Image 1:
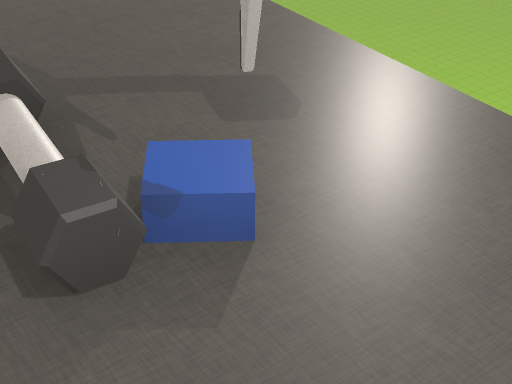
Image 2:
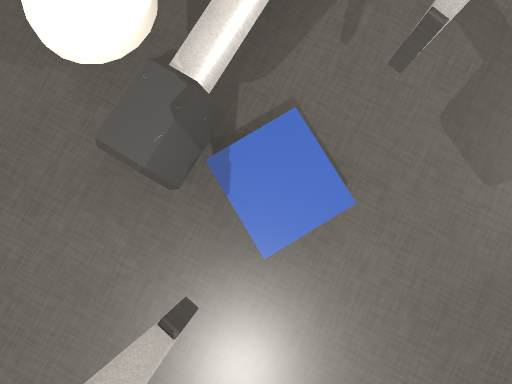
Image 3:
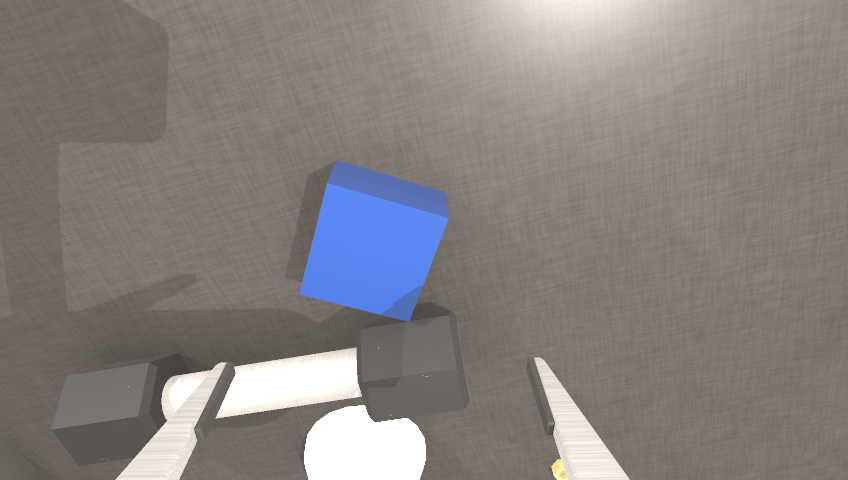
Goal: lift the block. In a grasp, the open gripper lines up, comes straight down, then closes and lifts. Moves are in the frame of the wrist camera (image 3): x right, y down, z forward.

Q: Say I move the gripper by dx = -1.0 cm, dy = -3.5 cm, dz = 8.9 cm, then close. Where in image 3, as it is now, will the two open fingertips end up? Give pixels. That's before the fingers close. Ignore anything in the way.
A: (288, 242) and (466, 240)

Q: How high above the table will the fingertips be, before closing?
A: 0.7 cm

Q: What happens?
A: It's held firmly, and lifts cleanly.
